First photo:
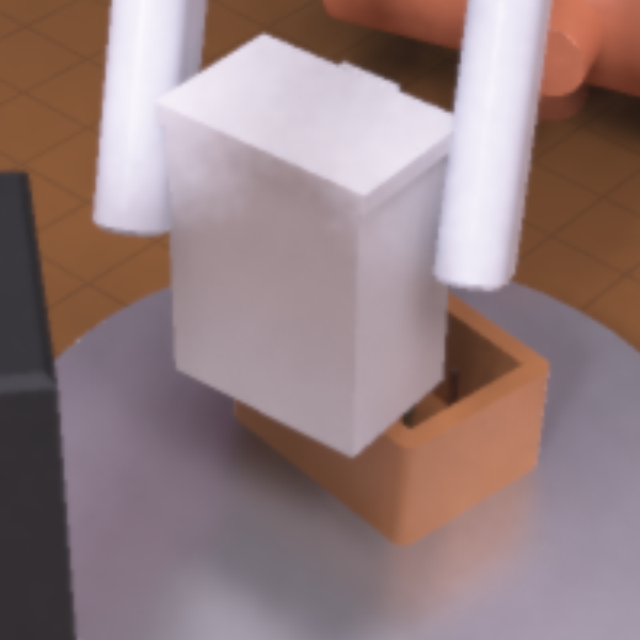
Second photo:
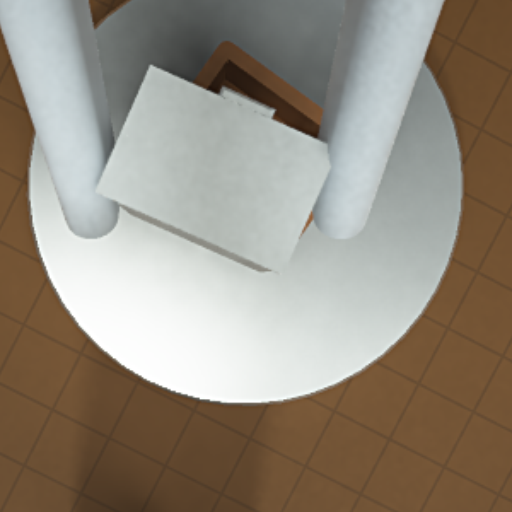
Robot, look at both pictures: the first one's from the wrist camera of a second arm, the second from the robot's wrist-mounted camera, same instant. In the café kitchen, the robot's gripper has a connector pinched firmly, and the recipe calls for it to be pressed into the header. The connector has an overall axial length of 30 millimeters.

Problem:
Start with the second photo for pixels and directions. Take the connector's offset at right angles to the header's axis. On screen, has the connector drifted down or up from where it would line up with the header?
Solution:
Down
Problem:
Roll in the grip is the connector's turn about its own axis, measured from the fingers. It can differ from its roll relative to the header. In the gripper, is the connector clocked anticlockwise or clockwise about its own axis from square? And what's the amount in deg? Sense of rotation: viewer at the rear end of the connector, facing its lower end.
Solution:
Clockwise, 24°
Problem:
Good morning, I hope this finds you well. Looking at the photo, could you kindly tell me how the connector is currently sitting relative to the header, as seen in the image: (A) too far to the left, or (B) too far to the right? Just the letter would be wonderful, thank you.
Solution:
A
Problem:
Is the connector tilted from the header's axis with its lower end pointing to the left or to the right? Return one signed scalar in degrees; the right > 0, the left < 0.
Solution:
1
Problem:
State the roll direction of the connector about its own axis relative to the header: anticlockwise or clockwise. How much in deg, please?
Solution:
Anticlockwise, 11°
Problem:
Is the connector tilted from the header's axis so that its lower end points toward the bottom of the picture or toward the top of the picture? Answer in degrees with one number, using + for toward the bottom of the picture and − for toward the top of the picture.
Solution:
1
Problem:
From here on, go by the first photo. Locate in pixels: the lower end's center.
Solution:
[309, 376]
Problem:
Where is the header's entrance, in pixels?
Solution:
[391, 340]
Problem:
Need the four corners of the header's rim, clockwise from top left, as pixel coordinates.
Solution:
[260, 316], [374, 258], [523, 364], [410, 429]
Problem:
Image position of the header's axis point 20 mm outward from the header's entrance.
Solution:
[402, 173]
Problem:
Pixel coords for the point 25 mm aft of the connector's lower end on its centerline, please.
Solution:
[311, 157]
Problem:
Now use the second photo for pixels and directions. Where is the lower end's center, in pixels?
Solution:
[215, 198]
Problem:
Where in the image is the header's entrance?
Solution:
[257, 144]
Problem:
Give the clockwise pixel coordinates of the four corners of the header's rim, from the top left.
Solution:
[228, 58], [346, 145], [287, 229], [168, 143]
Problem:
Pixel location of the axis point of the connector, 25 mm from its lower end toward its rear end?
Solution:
[216, 176]
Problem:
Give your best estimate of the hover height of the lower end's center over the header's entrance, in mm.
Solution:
0 mm
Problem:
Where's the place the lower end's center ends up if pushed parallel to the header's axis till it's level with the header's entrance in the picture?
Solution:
[215, 199]
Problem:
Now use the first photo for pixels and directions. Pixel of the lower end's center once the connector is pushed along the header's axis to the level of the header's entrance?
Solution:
[309, 380]
